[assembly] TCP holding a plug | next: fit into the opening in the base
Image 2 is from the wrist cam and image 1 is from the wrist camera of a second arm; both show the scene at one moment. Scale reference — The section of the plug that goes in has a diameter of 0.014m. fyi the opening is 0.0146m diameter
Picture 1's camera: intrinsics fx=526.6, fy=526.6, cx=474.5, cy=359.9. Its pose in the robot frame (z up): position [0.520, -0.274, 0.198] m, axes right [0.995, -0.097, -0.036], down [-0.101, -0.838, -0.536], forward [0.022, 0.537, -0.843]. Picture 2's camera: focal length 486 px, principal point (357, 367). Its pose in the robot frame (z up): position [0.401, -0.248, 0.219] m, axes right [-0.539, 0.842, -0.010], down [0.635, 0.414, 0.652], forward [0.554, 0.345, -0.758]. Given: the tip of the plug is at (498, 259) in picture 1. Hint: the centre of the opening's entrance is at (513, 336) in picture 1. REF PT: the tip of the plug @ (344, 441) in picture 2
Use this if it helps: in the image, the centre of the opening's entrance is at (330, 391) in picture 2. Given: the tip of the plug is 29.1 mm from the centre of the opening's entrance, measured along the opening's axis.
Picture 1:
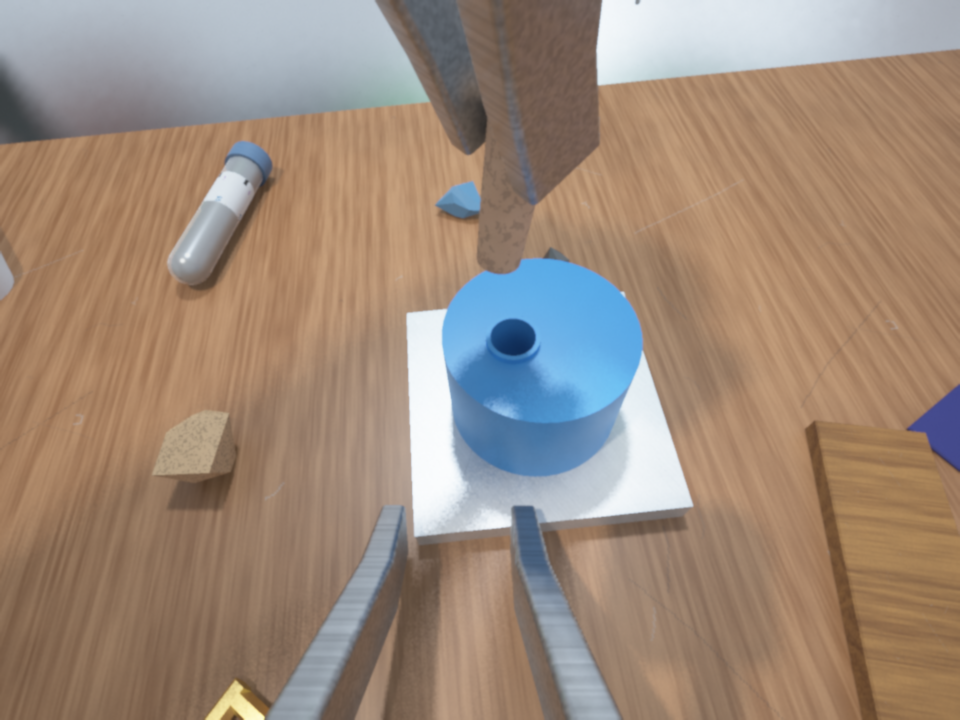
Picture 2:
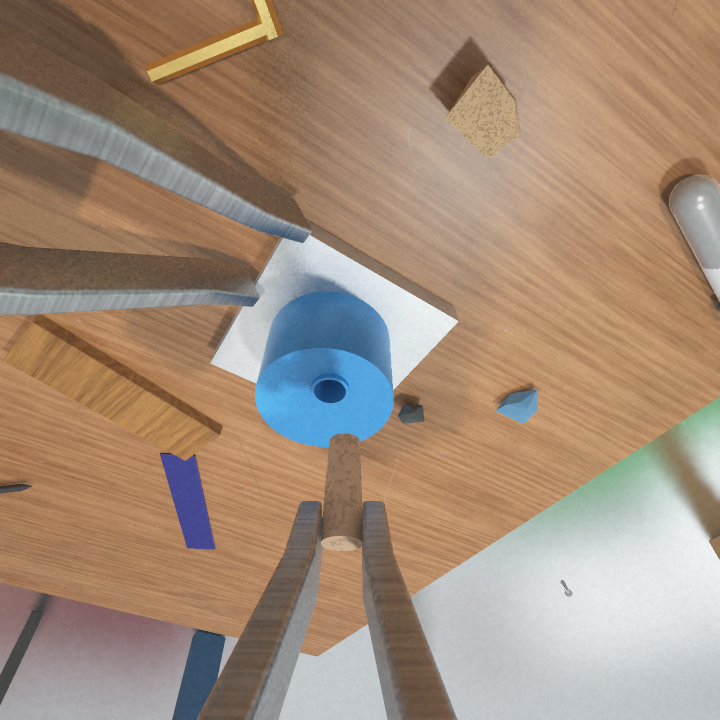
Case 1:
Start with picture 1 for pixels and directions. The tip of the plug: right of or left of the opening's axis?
Left
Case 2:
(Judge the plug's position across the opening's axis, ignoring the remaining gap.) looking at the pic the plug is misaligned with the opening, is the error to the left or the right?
to the left
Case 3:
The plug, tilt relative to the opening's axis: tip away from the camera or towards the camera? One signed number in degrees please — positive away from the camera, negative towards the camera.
-6.3
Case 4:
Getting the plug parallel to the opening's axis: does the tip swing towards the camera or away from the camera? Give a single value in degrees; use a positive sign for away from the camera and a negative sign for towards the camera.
6.3
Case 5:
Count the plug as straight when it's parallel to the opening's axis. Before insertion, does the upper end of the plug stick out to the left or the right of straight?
right
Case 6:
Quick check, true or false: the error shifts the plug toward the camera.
False
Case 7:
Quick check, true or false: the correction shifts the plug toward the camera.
True
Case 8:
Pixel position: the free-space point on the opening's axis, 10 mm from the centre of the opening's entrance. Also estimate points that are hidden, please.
(513, 317)
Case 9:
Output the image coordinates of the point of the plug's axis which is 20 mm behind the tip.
(508, 197)
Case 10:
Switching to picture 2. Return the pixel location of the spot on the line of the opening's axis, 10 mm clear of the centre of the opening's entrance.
(328, 407)
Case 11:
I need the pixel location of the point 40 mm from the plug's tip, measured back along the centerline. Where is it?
(342, 539)
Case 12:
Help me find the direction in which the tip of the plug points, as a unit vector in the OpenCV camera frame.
[0.01, -0.77, 0.64]
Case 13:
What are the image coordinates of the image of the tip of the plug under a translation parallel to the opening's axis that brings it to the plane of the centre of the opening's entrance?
(346, 392)
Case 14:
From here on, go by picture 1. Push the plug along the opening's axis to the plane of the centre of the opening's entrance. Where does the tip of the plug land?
(498, 321)
